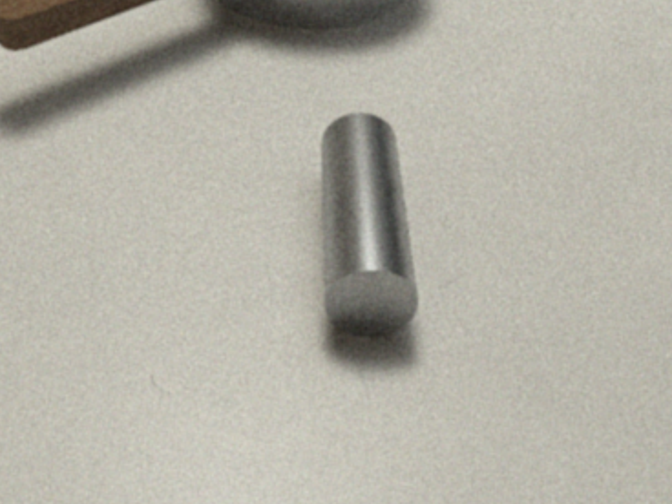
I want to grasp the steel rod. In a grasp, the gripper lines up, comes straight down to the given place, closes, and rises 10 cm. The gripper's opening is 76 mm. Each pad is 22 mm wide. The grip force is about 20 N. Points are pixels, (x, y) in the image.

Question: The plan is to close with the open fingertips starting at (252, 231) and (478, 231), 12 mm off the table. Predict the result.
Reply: It's held firmly, and lifts cleanly.
